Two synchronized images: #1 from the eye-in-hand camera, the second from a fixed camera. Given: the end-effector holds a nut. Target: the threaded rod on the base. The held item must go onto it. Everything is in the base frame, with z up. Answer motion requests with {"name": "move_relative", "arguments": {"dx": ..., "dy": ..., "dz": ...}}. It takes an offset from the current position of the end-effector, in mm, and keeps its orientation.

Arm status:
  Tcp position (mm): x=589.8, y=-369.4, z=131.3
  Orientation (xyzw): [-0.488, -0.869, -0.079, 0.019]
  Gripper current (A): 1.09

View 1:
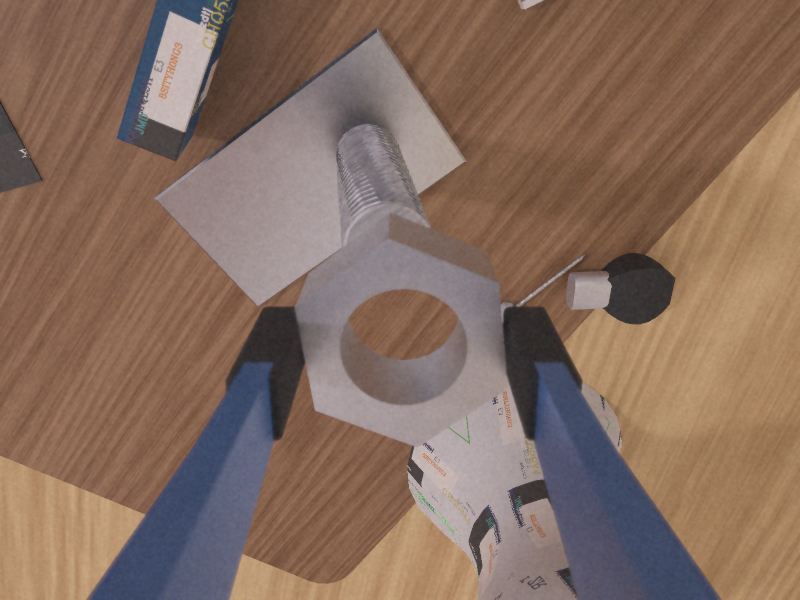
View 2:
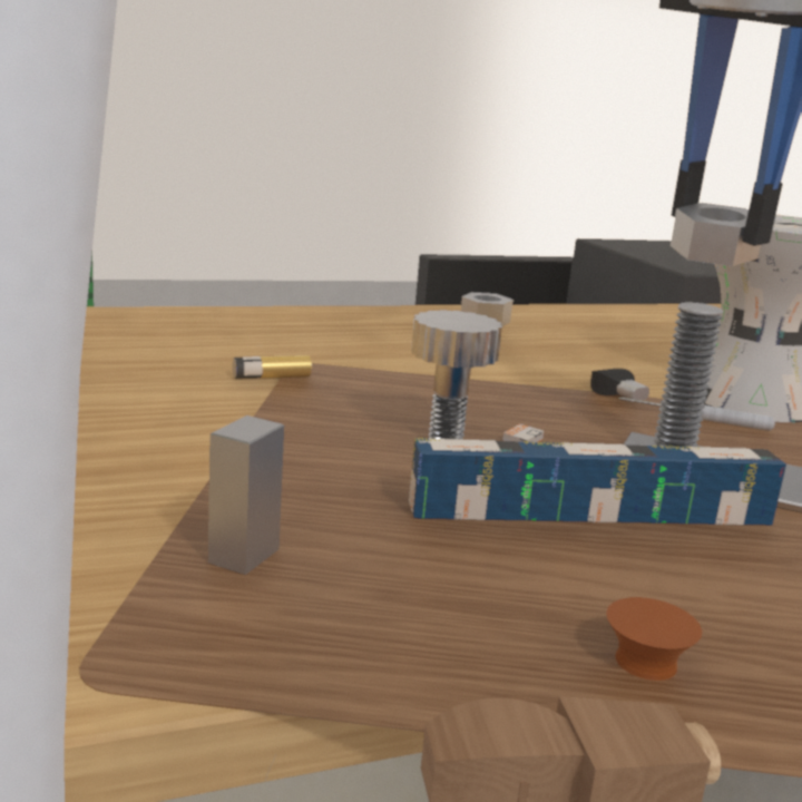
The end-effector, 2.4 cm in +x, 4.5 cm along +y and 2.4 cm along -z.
{"name": "move_relative", "arguments": {"dx": 24.0, "dy": 45.0, "dz": -24.0}}
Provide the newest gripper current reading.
1.09 A
